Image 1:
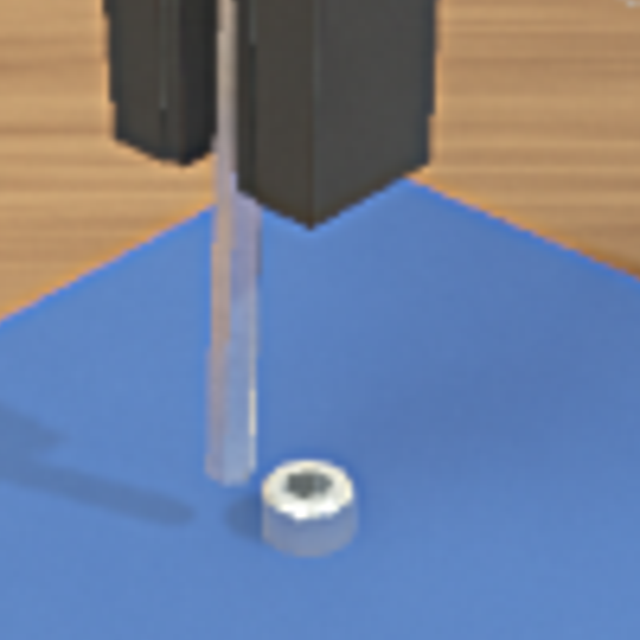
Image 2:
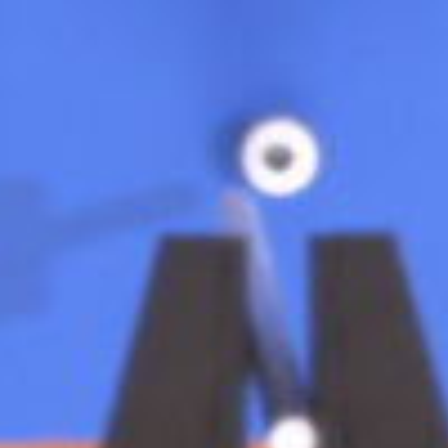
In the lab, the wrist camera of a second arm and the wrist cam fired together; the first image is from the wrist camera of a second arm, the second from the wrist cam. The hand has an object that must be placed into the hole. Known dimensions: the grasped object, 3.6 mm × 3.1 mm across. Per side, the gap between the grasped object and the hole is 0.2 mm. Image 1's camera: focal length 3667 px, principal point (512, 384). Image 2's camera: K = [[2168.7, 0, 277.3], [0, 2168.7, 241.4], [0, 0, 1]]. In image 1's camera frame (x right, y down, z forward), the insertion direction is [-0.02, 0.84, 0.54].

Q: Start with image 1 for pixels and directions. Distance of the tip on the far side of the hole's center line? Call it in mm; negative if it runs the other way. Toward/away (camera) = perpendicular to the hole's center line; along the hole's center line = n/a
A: 0

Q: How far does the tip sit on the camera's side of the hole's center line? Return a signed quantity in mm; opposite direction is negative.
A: 0

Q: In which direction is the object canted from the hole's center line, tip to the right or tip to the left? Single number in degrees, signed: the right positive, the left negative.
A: -3

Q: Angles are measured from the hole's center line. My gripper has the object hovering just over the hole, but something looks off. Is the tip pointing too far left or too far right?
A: Too far left.

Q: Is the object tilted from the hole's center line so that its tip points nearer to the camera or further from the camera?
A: Further

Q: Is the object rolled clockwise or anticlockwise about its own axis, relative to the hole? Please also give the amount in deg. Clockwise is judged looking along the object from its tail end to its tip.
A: Unclear from this view: probably between 22° clockwise and 6° anticlockwise. A closer look or another angle would help.

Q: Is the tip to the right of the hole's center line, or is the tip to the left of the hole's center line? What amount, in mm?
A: 6 mm left

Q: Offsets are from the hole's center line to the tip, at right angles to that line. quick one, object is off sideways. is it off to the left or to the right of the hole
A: to the left
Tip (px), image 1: (229, 472)
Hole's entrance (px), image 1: (307, 484)
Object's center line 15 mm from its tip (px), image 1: (235, 311)
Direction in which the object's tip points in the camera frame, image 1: [-0.07, 0.78, 0.62]
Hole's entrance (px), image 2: (279, 158)
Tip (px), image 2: (234, 204)
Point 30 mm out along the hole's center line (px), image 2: (280, 270)
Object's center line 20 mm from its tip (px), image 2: (255, 289)
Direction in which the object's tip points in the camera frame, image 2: [-0.11, -0.37, 0.92]
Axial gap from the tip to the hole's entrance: 1 mm
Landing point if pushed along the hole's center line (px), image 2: (234, 200)
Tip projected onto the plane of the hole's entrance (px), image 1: (229, 486)

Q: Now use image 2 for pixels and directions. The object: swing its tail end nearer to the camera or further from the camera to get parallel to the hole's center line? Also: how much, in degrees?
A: 2° nearer
